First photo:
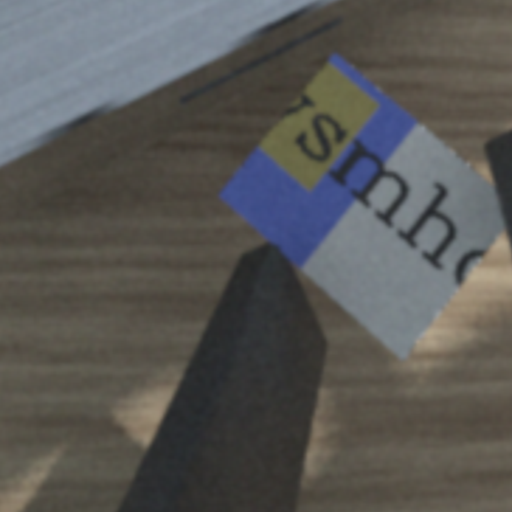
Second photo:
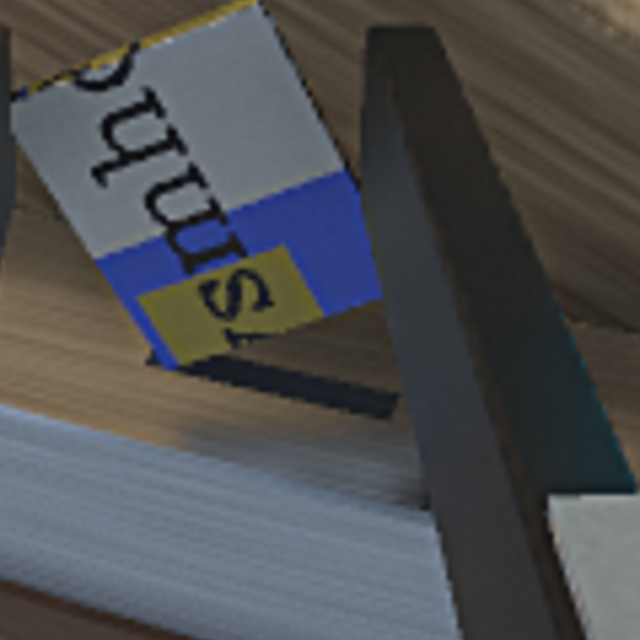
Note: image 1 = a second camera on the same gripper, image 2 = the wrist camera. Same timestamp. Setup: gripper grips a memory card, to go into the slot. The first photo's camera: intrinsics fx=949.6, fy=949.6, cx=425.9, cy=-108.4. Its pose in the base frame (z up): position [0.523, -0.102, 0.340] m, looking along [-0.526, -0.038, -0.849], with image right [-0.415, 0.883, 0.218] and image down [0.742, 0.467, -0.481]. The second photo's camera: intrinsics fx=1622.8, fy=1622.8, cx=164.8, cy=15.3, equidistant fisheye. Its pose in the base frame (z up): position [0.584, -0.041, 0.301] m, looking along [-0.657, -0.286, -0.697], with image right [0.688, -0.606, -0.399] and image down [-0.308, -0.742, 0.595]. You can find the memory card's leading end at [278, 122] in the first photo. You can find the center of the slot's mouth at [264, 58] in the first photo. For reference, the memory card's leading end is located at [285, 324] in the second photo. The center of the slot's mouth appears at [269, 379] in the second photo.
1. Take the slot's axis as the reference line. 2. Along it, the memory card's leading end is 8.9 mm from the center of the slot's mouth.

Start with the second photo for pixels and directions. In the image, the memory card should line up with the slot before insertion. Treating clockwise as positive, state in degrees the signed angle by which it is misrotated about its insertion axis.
-23°

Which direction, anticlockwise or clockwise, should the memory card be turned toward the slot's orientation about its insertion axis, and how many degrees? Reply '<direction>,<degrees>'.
clockwise,23

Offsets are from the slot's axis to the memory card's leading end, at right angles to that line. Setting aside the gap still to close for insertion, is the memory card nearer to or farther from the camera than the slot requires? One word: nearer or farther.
nearer

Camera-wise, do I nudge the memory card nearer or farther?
farther

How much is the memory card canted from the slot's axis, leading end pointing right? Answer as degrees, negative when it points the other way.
17

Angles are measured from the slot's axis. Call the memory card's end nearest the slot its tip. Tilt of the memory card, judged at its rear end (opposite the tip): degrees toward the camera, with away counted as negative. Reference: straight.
-9°

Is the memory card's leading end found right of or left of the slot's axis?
Right

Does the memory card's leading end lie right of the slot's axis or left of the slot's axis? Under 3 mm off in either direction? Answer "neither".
neither
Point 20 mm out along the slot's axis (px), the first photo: [335, 186]
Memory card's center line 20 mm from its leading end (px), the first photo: [391, 221]
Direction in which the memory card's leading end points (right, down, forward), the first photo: [-0.77, -0.62, 0.15]
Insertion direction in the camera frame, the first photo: [-0.53, -0.79, 0.31]
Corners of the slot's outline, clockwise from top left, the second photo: [157, 339], [401, 394], [389, 421], [143, 364]
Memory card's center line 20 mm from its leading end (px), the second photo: [190, 161]
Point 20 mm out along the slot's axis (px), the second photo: [246, 233]
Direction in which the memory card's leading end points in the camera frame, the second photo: [0.44, 0.79, 0.42]
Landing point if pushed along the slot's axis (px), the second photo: [294, 385]
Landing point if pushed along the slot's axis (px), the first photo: [247, 67]

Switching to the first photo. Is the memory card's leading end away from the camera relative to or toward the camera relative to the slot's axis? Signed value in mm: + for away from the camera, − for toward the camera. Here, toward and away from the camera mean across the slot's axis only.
-0.6
